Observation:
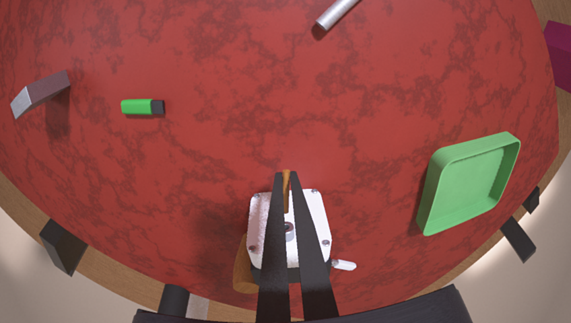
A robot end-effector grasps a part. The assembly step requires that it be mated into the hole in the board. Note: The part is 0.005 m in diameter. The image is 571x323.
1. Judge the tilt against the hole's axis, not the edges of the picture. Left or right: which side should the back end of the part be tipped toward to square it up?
Left
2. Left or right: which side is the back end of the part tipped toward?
Right
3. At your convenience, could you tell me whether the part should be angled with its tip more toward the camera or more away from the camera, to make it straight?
Away
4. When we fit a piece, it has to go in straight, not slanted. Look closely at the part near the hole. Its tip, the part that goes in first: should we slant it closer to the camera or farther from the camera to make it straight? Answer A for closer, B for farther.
B
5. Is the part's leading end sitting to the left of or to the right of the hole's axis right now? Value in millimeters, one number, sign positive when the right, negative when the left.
0.8
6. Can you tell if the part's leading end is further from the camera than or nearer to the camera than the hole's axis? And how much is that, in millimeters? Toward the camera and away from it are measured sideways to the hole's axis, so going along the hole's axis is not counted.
Further, 0.7 mm
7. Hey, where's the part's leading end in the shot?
(285, 211)
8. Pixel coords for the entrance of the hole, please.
(285, 226)
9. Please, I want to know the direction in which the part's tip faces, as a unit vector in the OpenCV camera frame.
[-0.01, 0.90, 0.44]
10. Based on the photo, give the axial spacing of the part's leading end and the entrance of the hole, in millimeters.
16.7 mm
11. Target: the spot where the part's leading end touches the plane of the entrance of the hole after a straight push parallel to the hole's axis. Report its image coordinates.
(286, 226)
